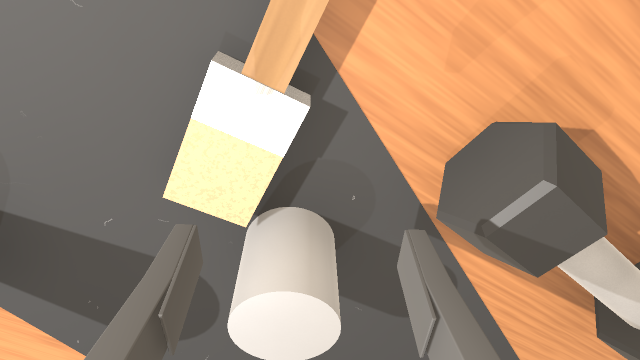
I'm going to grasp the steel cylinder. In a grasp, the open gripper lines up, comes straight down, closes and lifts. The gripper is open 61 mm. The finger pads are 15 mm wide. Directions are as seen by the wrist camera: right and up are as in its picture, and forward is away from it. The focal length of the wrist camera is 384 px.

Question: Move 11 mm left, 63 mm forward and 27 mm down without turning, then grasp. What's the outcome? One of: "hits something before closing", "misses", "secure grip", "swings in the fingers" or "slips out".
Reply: secure grip

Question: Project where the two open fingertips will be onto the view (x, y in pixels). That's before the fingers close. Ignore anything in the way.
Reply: (218, 280) and (348, 282)

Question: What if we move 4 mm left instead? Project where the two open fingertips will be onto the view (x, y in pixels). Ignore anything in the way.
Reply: (187, 244) and (387, 248)

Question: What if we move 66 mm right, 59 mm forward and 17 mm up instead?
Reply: (385, 186) and (516, 190)
